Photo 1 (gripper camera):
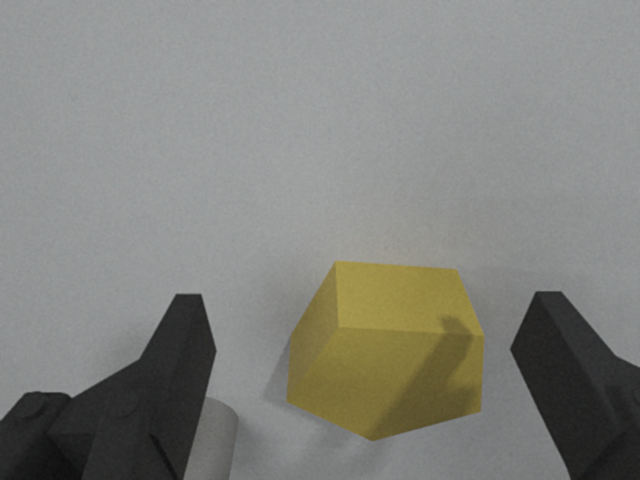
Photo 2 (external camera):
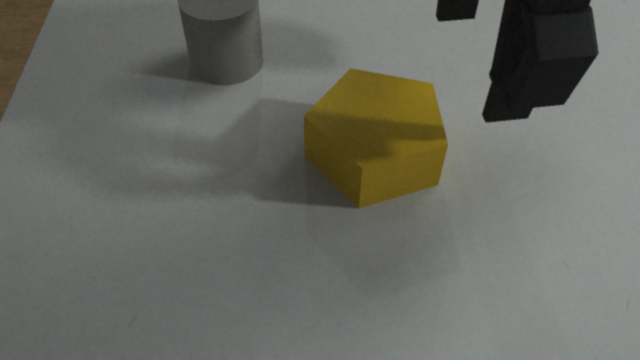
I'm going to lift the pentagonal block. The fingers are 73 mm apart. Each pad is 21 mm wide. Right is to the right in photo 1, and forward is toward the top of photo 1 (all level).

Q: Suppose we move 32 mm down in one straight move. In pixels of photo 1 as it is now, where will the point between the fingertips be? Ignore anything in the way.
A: (355, 241)

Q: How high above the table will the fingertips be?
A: 14 mm

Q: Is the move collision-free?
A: Yes.
